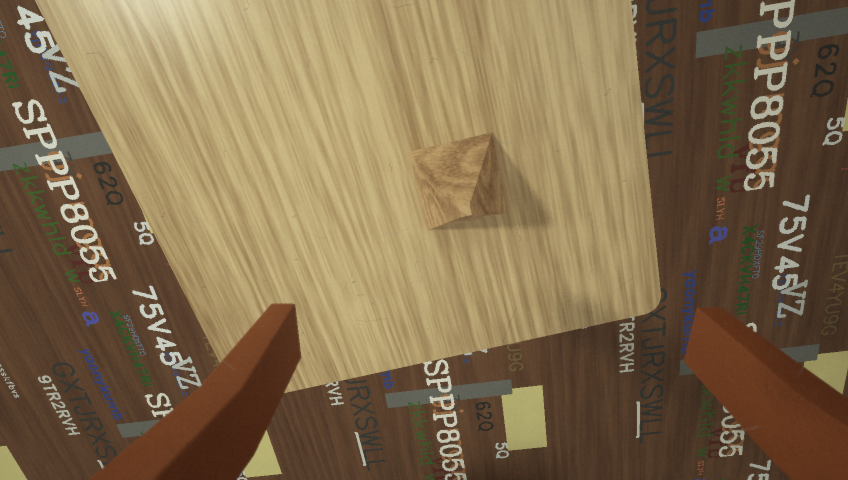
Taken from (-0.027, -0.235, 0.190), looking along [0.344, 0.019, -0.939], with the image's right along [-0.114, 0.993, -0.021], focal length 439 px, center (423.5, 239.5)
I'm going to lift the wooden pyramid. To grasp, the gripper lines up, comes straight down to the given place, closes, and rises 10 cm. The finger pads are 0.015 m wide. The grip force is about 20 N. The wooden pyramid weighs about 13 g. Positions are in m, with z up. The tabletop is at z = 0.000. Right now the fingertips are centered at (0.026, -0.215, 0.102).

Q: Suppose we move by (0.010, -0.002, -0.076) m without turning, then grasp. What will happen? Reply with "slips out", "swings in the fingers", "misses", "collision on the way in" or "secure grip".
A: misses

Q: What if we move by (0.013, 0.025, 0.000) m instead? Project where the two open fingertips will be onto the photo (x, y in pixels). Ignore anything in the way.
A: (401, 389) and (775, 394)

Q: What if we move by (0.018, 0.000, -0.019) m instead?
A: (316, 350) and (633, 353)
